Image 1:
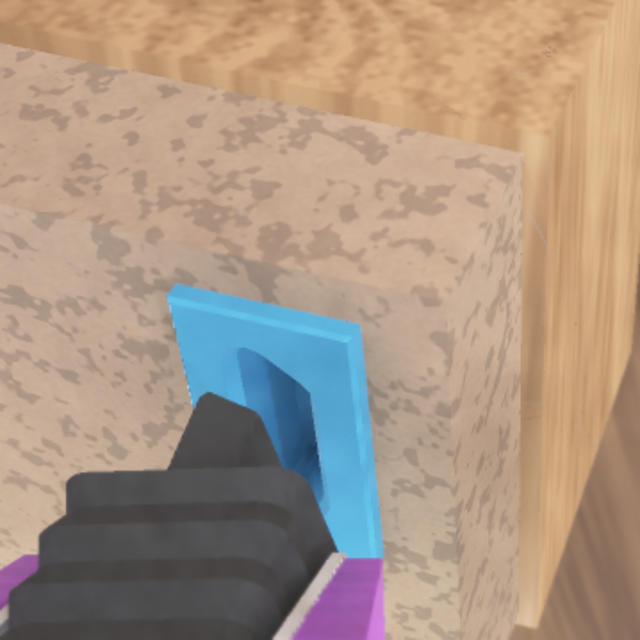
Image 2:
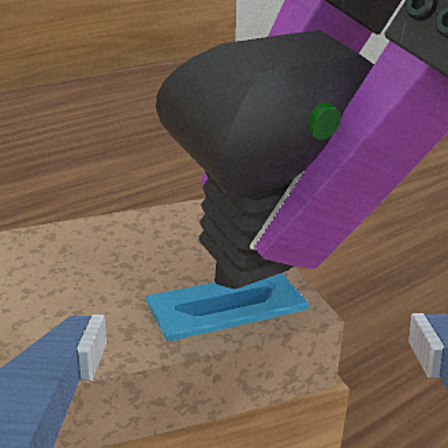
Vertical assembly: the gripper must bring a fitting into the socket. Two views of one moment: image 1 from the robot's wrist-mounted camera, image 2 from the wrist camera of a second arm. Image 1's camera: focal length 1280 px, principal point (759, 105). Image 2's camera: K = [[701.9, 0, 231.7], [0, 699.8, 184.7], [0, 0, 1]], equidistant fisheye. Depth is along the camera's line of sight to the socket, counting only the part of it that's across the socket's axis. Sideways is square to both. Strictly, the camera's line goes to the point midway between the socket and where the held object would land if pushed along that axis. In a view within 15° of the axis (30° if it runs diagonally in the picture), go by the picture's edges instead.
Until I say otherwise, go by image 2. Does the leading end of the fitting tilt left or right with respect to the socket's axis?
Left

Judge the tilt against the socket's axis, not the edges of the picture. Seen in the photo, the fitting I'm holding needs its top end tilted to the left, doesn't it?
Yes

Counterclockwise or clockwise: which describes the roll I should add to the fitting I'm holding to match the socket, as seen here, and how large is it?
Clockwise, 10°.

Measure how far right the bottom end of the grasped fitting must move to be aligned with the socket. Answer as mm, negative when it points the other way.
-7

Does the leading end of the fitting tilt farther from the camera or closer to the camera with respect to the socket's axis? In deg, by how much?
Farther, 9°

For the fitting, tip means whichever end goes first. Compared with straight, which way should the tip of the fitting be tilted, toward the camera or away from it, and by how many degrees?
Toward the camera, 9°
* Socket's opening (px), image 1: (279, 447)
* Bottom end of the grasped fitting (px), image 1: (263, 471)
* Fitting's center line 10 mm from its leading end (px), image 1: (224, 576)
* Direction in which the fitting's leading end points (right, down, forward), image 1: [0.00, -0.61, 0.80]
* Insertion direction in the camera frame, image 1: [0.17, -0.59, 0.79]
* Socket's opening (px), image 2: (226, 299)
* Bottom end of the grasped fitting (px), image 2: (258, 274)
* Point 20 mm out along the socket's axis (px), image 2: (228, 224)
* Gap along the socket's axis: 7 mm
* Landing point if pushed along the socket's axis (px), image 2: (257, 299)
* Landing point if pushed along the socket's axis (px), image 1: (301, 407)

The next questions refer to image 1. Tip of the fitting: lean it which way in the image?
Right
